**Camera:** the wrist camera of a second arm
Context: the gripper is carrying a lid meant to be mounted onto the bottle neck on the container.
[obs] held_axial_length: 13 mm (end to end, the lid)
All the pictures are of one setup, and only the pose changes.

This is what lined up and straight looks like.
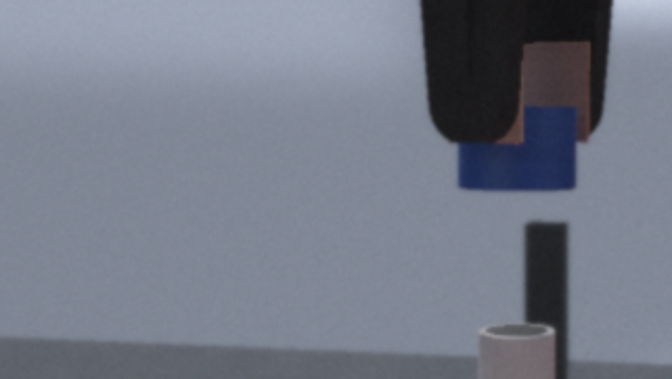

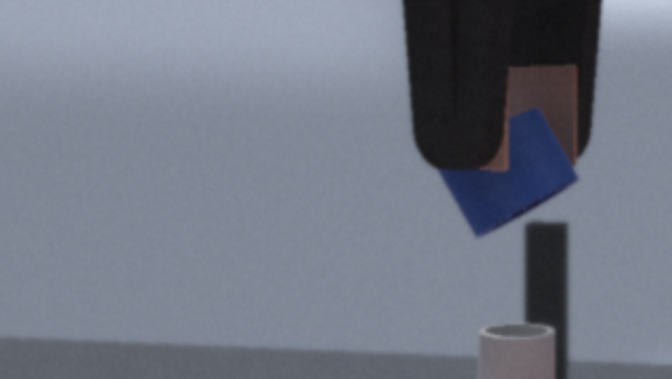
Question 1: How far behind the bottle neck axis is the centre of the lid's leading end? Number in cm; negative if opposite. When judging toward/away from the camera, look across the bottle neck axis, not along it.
-0.14

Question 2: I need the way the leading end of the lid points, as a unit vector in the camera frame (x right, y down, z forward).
[0.50, 0.87, -0.03]
